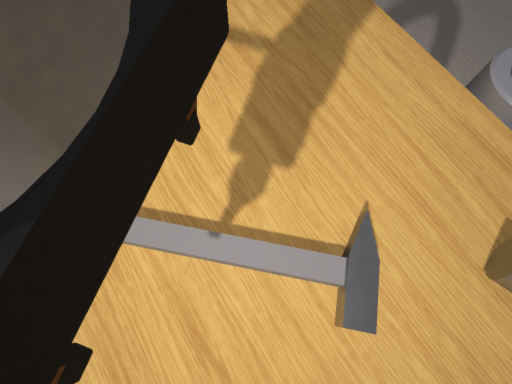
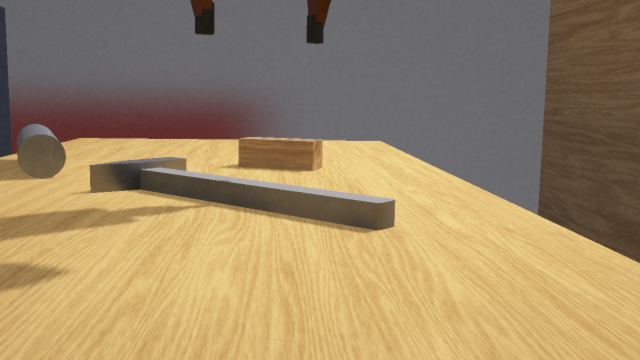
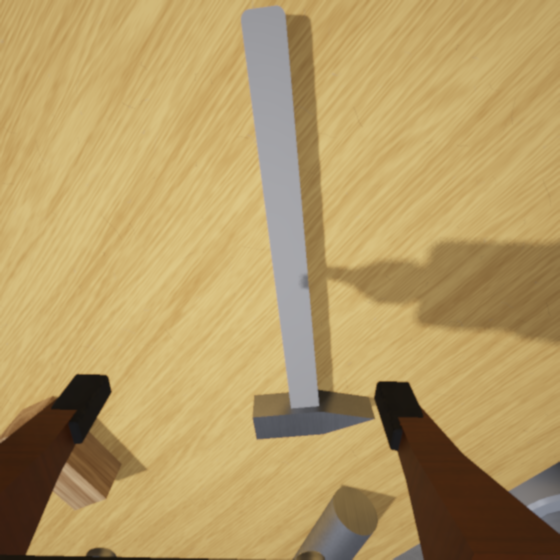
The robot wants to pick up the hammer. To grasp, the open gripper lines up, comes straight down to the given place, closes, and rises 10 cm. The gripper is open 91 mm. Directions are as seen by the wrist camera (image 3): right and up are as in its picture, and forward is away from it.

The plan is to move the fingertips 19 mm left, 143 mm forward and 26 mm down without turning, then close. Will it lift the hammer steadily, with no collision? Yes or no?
No
